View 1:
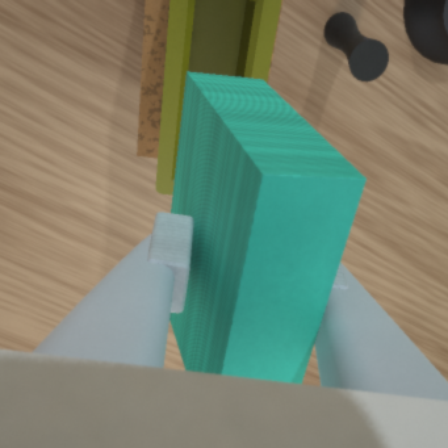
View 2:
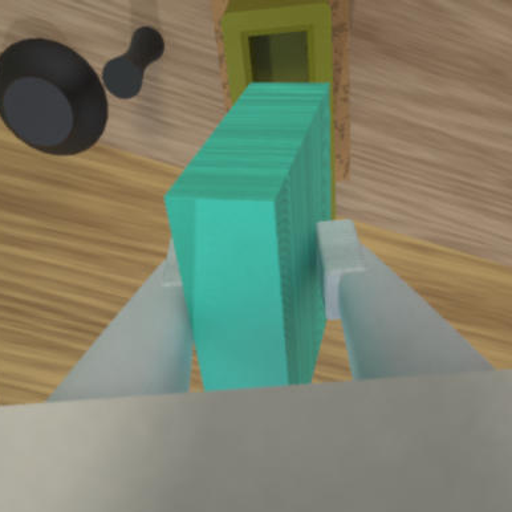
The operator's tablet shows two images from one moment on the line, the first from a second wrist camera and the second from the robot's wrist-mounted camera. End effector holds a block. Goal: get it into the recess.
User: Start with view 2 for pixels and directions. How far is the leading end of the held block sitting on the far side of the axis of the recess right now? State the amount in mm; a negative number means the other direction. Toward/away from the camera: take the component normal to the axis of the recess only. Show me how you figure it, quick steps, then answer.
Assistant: View 2: leading end at (295, 203), recess at (284, 128)
View 1: leading end at (207, 196), recess at (213, 96)
Let g be the gap along the axis, d the offset away from view 2's camera, and s the offset to the right in view 2
s ≈ 3.1 mm
In view 2 it looks 16.3 mm out along the axis: 0.35 g + 0.94 d - 0.02 s = 16.3
In view 1 it looks 21.3 mm out along the axis: 0.3 g - 0.9 d - 0.31 s = 21.3
Solving: g = 59.7 mm, d = -4.8 mm
Final answer: -4.8
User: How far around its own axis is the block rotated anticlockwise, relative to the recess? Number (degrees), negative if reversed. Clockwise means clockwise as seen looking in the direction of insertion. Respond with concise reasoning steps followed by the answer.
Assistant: Across its leading end, its midline runs from (261, 201) to (331, 204)
Matched to the recess, that would run from (261, 202) to (331, 203)
So it's rolled about 1° clockwise
Final answer: -1
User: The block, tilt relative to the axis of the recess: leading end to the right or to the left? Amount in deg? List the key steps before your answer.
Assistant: Leading end at (295, 203)
30 mm back along its center line: (265, 278)
If it were straight, that would be at (297, 276)
The difference has a component of 32.1 px to the left
At about 5.22 px/mm, that's 32.1 / 5.22 = 6.1 mm
Its rear end leans asin(6.1 / 30) = 12° that way, so its leading end points to the right
Final answer: right, 12 degrees
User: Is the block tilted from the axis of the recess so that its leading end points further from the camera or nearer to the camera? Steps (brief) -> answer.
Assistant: Leading end at (295, 203)
30 mm back along its center line: (265, 278)
If it were straight, that would be at (297, 276)
The difference has a component of 4.2 px further from the camera
At about 4.32 px/mm, that's 4.2 / 4.32 = 1.0 mm
Its rear end leans asin(1.0 / 30) = 2° that way, so its leading end points nearer to the camera
Final answer: nearer
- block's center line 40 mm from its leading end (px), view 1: (260, 296)
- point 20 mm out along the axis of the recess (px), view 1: (216, 119)
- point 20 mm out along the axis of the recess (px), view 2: (283, 154)
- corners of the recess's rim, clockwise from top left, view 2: (247, 38), (306, 32), (315, 205), (265, 208)
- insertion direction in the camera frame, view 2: [0.04, -0.62, 0.78]
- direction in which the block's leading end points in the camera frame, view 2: [0.24, -0.63, 0.74]
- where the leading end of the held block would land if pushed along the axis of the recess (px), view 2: (294, 113)
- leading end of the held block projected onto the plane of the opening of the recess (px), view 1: (200, 110)
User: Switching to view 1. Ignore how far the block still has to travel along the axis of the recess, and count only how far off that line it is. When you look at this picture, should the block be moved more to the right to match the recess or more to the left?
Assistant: right
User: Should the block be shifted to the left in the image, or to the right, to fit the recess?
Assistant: It should be shifted to the right.
